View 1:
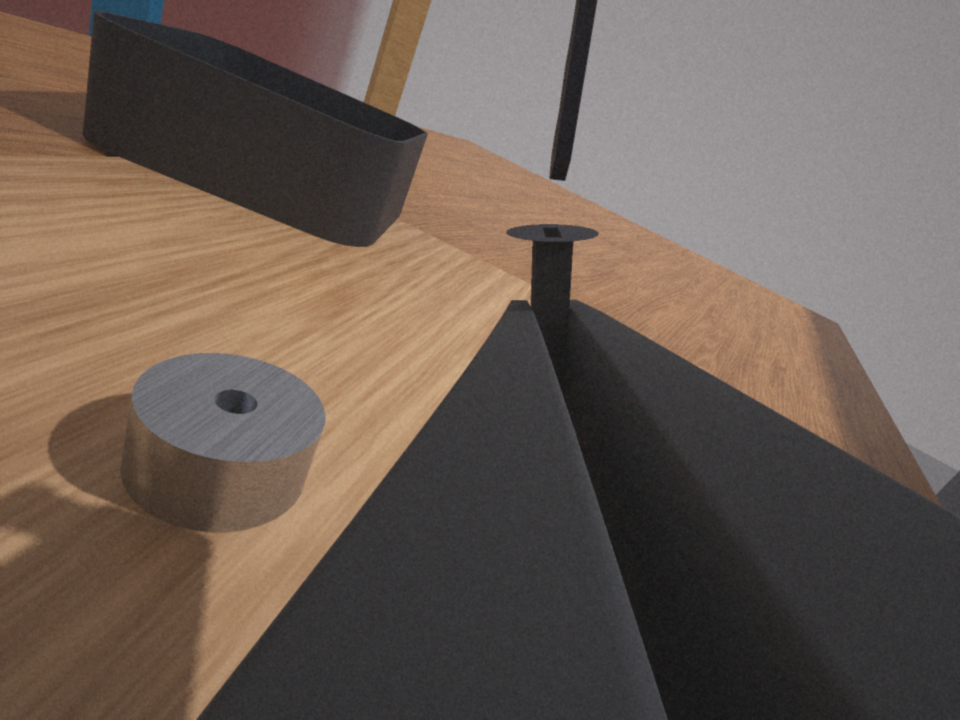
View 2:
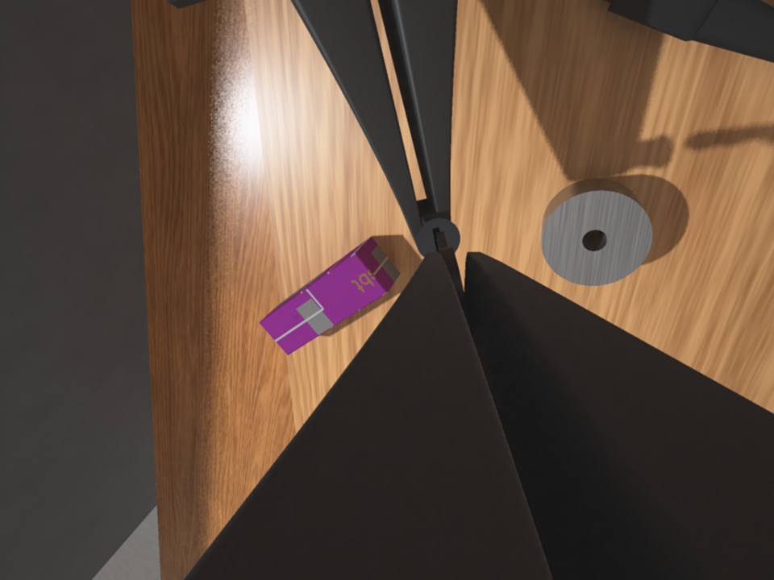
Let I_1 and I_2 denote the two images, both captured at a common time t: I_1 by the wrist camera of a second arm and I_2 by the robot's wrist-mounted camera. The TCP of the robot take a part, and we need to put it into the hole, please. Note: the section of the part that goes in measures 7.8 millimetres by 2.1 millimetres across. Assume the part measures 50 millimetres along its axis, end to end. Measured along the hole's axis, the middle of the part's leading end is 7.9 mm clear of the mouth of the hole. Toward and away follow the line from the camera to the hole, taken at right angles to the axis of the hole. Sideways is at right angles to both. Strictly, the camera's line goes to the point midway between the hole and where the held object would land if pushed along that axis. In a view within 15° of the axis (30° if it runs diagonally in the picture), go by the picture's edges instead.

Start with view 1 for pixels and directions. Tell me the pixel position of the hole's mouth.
(552, 232)

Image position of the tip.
(557, 179)

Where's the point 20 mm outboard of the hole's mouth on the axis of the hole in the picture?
(558, 84)

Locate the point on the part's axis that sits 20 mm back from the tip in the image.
(583, 15)

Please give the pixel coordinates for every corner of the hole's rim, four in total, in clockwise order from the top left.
(542, 227), (557, 227), (562, 237), (545, 237)

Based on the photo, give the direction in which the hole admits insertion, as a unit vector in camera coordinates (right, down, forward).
[0.01, 0.92, 0.40]

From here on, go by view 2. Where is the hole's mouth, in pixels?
(438, 240)

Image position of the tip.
(441, 241)

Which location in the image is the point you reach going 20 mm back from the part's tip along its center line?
(447, 267)

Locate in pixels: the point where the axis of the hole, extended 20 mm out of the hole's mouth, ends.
(452, 263)

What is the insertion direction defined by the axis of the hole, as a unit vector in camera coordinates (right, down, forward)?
[-0.08, -0.41, 0.91]

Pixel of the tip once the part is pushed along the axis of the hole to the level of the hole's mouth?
(436, 233)

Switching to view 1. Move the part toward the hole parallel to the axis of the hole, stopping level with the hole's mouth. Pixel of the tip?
(554, 235)

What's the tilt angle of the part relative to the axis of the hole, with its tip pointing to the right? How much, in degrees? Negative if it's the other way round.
-7

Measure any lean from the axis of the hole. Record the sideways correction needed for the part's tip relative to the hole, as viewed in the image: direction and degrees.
Right, 7°

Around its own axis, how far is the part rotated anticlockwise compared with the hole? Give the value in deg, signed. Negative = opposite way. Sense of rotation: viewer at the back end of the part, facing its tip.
0

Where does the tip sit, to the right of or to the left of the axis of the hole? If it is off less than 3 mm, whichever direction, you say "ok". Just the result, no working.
ok

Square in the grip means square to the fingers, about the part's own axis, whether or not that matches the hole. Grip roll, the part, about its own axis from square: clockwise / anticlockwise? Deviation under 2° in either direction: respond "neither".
Anticlockwise

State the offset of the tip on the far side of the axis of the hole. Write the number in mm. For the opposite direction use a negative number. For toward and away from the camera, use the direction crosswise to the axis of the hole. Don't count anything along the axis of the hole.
-2.3
